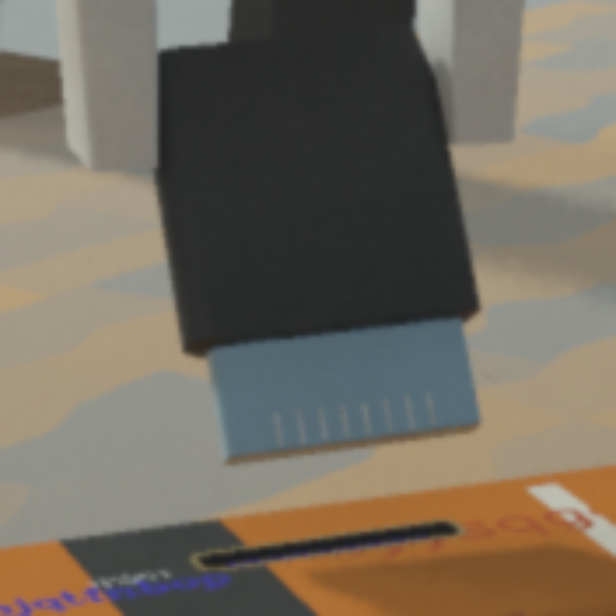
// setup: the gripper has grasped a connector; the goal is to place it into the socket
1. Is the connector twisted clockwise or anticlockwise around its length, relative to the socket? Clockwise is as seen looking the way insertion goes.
clockwise

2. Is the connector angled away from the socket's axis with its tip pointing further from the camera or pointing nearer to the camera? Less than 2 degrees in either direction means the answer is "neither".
nearer

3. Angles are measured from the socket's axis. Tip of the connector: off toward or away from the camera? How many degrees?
Toward, 29°

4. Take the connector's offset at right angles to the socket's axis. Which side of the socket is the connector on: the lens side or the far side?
the far side

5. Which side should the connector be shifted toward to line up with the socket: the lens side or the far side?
the lens side

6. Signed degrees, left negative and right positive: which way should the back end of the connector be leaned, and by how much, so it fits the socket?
+10°

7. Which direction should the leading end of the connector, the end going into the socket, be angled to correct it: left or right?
left

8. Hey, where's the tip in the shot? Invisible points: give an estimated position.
(354, 445)

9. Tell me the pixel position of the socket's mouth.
(330, 545)

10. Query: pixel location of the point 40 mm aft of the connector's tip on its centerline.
(290, 88)

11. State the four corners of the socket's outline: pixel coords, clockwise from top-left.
(193, 556), (447, 520), (463, 533), (206, 570)

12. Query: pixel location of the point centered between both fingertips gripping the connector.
(292, 142)

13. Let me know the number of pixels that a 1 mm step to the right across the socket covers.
9.6

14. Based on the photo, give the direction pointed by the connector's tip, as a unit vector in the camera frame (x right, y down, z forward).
[0.20, 0.93, -0.32]

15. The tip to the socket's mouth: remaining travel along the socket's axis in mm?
9.4 mm

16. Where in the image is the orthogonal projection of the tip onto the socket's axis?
(329, 458)

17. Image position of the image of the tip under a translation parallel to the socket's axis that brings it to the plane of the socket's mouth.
(355, 531)

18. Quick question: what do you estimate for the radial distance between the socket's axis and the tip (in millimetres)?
5.0 mm
